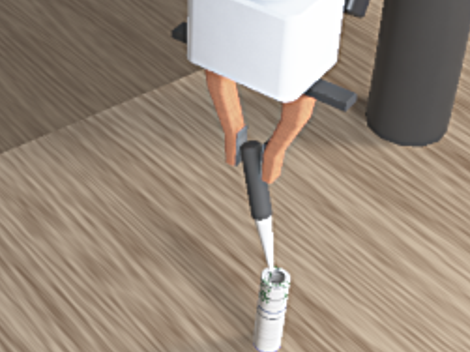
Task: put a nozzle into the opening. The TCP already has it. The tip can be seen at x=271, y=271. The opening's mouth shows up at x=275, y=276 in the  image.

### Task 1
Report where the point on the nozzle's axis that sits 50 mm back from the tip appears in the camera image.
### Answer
x=258, y=195
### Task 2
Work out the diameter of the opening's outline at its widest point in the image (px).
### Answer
20 px
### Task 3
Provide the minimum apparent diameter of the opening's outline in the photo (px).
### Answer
14 px
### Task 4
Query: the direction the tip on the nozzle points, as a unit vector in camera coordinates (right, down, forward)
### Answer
[0.20, 0.91, 0.35]
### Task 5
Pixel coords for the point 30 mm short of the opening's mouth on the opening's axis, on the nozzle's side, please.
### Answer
x=280, y=240
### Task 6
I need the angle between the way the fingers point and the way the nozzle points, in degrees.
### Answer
22 degrees
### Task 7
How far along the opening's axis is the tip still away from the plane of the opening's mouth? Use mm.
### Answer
10.6 mm
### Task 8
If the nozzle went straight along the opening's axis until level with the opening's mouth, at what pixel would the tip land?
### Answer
x=269, y=283
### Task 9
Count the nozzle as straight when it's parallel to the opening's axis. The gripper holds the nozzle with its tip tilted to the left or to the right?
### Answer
The tip is tilted to the right.
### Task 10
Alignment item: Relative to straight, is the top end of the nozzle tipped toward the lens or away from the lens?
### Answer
The top end is tipped 14° away from the lens.
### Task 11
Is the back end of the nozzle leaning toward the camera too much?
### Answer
No
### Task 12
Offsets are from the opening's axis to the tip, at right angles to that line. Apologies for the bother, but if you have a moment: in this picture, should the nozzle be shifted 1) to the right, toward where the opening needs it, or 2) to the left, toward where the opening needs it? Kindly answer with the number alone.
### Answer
1
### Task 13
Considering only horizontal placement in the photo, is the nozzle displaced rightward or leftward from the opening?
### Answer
It's displaced leftward.
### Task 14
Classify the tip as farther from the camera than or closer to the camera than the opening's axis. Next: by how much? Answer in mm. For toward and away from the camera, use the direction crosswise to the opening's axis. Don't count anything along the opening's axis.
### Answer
closer, 6.9 mm
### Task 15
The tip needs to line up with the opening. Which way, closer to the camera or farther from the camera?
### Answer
farther
